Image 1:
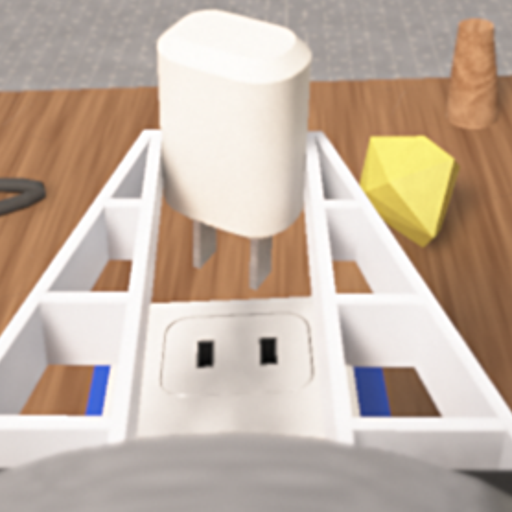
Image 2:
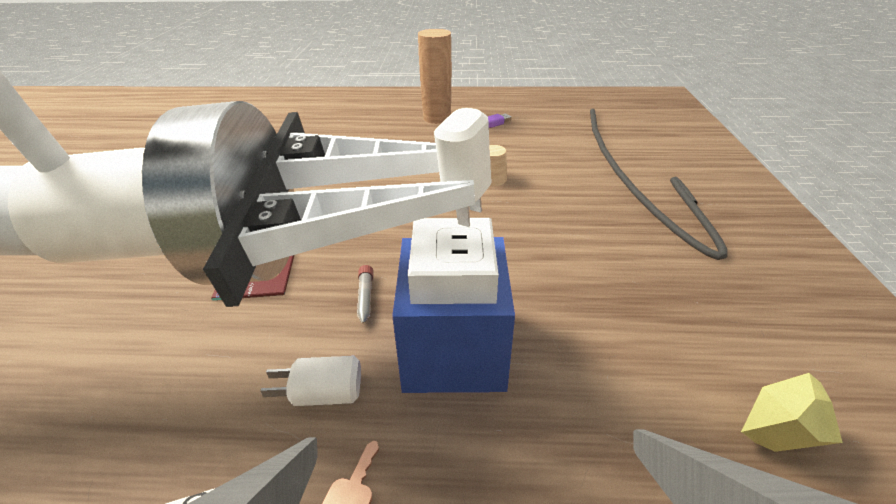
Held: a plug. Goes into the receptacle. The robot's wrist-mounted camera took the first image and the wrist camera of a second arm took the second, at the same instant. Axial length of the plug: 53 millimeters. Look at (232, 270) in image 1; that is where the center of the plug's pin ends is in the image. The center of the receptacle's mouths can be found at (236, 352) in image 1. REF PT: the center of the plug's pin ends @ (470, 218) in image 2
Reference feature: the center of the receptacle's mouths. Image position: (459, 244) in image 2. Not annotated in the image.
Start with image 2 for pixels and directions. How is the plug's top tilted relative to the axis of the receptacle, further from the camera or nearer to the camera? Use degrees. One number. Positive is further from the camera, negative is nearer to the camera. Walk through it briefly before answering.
If it were straight, the plug would be seen about 56° from end-on
It's seen about 52° from end-on
Its top leans 56 - 52 = 4° nearer to the camera, so its bottom points further from the camera
Answer: -4

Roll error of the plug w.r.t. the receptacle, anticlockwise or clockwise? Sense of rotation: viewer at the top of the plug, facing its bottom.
clockwise

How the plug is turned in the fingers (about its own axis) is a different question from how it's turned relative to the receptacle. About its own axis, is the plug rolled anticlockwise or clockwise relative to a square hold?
clockwise

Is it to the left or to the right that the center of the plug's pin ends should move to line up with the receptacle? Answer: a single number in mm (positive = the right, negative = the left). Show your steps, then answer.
Bottom at (470, 218), receptacle at (459, 244)
Gap along the axis ≈ 16.2 mm
Pushed straight in, it lands at (469, 244)
Its miss has a component of 10.2 px to the right
Scale that way ≈ 1.92 px/mm
Offset = 10.2 / 1.92 = 5.3 mm
Answer: -5.3
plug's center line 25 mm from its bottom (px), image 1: (233, 167)
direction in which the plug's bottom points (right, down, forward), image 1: [-0.01, 0.86, 0.51]
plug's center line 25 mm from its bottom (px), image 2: (466, 175)
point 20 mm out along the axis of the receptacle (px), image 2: (459, 211)
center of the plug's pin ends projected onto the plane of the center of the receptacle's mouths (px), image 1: (237, 335)
